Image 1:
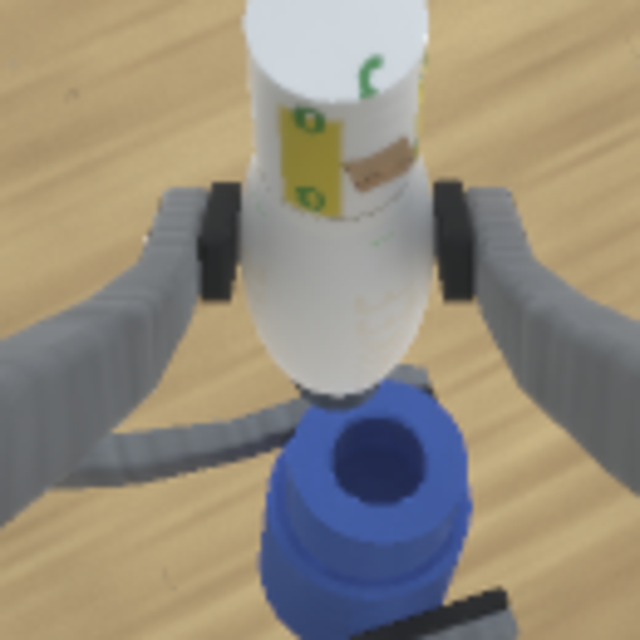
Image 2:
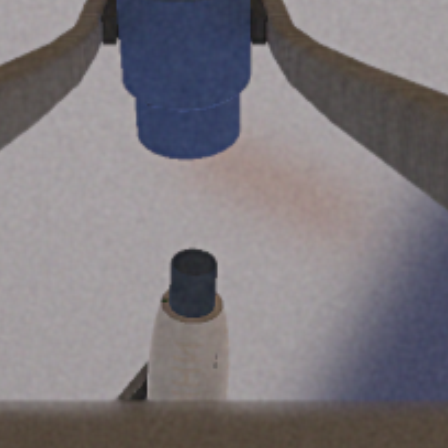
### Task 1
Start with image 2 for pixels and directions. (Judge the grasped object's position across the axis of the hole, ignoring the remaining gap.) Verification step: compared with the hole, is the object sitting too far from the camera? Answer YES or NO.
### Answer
NO
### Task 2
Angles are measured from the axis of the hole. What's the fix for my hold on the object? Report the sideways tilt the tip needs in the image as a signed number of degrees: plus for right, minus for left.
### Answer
-4°
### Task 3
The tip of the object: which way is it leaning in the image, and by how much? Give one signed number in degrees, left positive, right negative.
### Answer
-4°
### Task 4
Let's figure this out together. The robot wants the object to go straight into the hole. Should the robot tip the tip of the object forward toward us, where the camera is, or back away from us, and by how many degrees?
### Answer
Forward toward us, 6 degrees.
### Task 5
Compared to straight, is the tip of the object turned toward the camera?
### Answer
No
